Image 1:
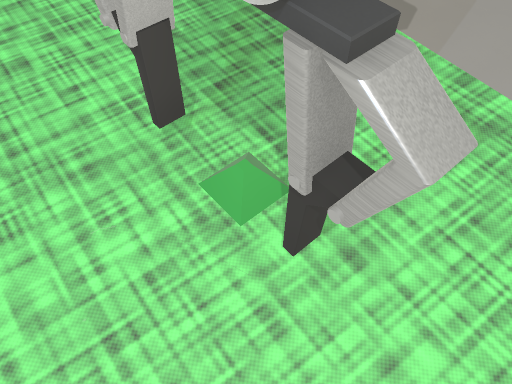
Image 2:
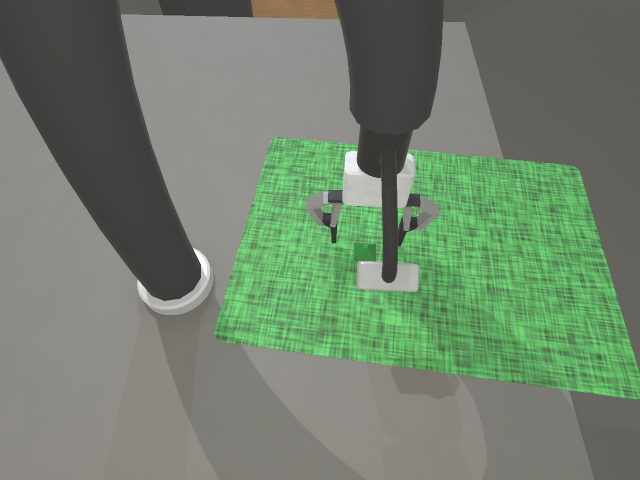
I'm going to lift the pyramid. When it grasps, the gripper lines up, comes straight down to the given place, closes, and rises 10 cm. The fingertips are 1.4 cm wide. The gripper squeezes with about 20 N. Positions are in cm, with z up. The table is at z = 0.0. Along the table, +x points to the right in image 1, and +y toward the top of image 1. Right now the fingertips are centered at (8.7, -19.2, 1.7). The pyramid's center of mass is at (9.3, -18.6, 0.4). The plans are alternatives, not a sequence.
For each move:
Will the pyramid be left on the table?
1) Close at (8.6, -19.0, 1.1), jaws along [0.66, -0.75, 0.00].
Yes
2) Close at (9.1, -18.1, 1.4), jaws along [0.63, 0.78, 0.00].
Yes
